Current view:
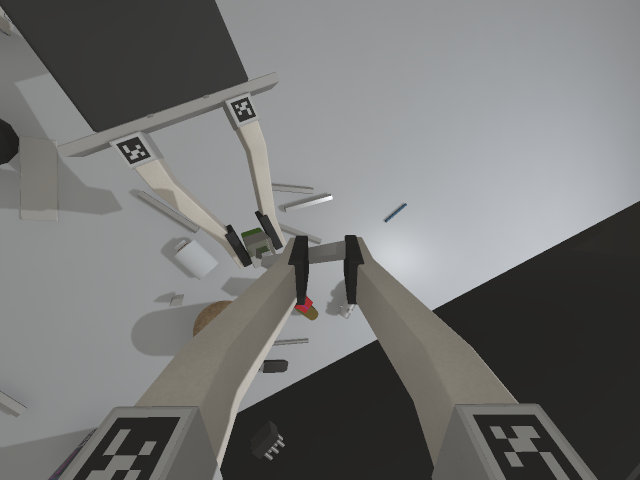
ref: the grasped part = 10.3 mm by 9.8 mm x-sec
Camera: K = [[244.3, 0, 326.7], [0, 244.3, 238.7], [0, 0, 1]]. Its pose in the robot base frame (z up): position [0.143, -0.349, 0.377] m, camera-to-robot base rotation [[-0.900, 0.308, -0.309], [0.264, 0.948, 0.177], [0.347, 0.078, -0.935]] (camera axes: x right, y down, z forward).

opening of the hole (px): (262, 253)
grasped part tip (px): (266, 262)
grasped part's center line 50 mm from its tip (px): (308, 255)
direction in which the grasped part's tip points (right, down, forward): [-0.68, 0.15, 0.72]
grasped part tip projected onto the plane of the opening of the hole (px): (263, 257)
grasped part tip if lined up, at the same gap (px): (265, 257)
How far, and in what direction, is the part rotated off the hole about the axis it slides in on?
14 degrees clockwise
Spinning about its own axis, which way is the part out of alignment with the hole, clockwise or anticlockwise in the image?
It's out clockwise.
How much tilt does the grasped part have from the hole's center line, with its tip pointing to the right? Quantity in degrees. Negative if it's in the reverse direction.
-21
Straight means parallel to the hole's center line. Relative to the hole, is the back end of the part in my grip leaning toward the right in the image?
Yes
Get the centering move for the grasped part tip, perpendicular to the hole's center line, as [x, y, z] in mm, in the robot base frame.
[-0.2, -3.9, 0.5]
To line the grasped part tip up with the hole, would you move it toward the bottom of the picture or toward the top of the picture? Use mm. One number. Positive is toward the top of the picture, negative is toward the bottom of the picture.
+3.9
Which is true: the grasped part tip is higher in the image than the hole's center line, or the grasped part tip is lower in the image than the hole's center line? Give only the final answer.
lower
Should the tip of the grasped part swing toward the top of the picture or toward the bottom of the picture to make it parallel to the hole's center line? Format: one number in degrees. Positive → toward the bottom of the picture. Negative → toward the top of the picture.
-18
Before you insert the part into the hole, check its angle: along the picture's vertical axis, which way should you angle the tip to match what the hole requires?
Up
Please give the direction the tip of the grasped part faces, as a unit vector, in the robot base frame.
[0.44, 0.09, -0.89]
